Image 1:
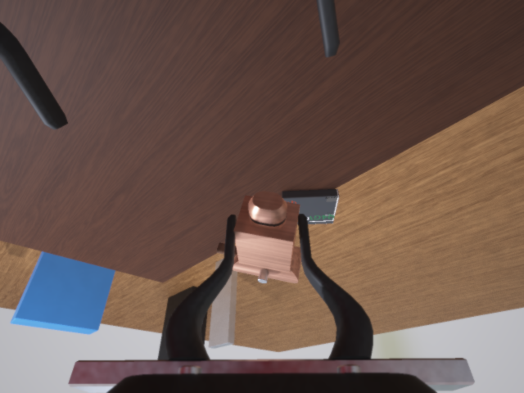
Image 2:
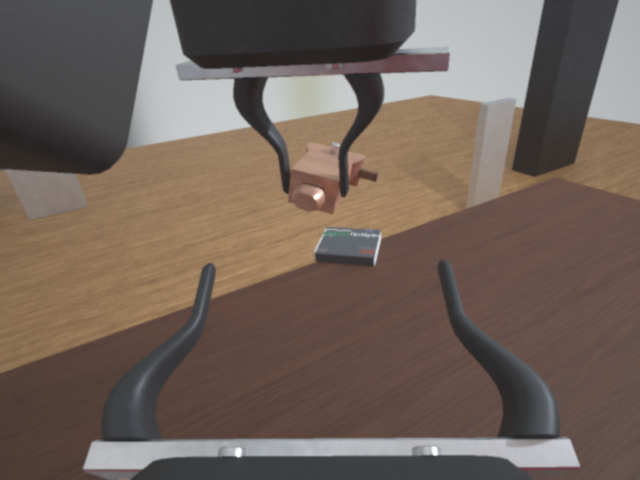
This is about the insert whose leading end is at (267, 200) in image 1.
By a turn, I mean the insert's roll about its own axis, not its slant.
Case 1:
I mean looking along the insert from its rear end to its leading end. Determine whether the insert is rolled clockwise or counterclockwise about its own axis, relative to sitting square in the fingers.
counterclockwise
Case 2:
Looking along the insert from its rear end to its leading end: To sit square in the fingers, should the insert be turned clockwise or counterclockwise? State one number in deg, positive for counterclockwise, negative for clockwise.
-13
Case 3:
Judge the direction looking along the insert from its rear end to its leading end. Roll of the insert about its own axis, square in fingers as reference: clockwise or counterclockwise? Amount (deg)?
counterclockwise, 13°
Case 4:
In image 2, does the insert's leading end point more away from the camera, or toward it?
toward
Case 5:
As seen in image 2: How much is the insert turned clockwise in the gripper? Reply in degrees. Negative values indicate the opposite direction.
+13
